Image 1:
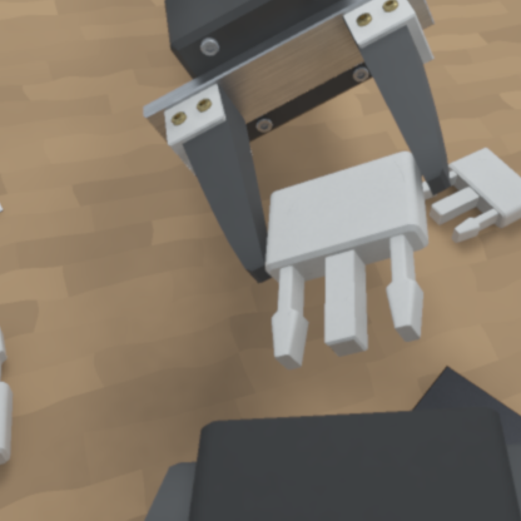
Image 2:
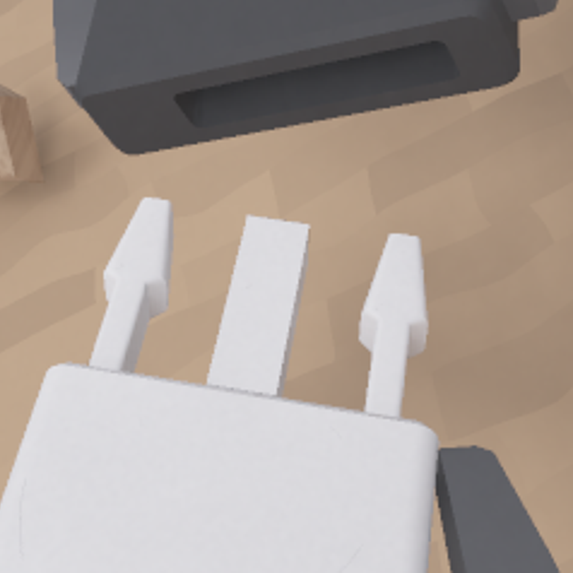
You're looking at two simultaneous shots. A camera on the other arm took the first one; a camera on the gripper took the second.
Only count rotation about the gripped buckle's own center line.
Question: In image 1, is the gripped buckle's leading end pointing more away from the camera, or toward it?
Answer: toward
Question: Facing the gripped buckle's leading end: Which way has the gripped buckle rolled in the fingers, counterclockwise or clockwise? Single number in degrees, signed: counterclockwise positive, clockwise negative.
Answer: 1.2
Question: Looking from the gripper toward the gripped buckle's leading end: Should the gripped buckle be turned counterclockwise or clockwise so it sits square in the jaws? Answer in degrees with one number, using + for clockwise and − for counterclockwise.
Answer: -1.2
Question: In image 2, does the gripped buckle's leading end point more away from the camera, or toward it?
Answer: away
